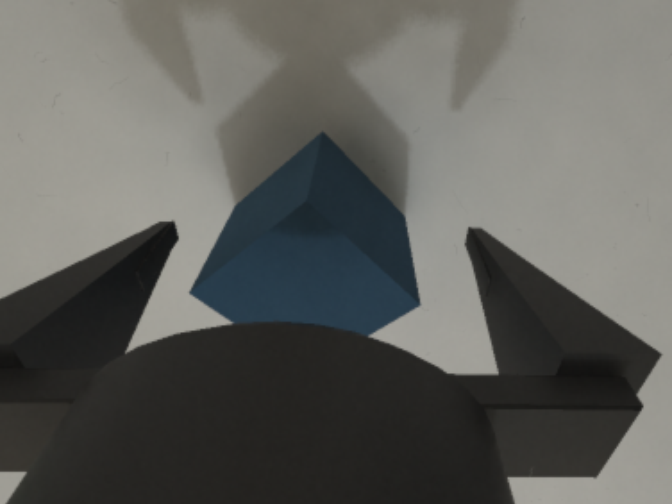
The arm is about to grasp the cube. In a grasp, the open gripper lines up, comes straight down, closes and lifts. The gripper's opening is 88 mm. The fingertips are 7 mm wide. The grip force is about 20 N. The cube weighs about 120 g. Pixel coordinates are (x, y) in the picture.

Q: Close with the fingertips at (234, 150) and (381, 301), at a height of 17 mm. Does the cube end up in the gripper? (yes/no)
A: yes
